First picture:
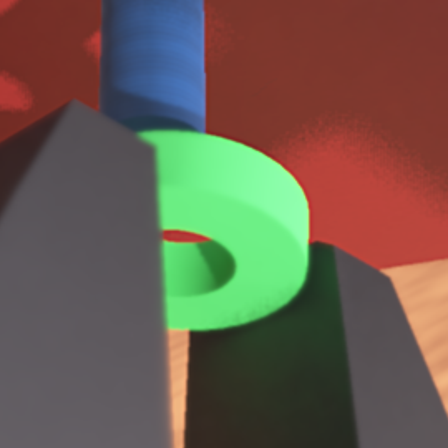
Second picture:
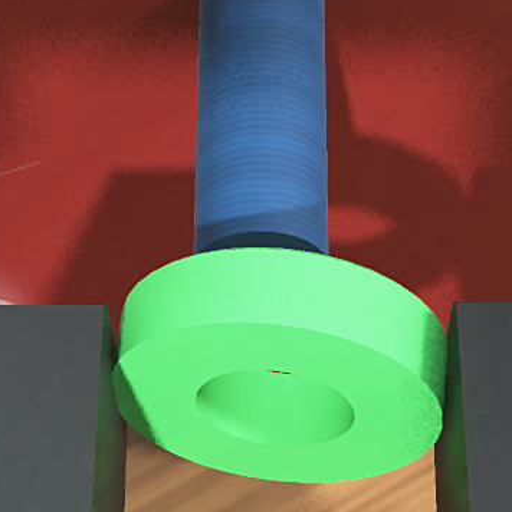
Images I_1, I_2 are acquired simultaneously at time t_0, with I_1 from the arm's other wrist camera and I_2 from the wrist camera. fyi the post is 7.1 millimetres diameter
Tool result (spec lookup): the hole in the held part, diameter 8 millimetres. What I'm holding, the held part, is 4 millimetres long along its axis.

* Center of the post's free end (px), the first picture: [151, 145]
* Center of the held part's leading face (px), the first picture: [178, 209]
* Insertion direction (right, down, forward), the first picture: [0.01, -0.91, 0.41]
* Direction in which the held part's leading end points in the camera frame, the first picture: [0.09, -0.87, 0.49]
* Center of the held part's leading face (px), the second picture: [284, 335]
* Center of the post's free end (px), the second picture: [260, 269]
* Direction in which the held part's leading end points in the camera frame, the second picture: [0.13, -0.90, 0.41]
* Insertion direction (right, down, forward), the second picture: [0.01, -0.91, 0.41]
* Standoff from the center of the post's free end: 4.8 mm
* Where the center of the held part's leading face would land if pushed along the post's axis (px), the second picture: [284, 255]
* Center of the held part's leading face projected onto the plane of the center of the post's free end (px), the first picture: [178, 145]

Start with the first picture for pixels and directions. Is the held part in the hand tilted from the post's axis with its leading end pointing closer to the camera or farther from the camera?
Farther

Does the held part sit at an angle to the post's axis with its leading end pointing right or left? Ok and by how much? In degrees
Right, 4 degrees

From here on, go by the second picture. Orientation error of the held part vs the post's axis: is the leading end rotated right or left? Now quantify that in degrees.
Right, 7 degrees

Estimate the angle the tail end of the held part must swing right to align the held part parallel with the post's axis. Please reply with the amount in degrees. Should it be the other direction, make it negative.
7
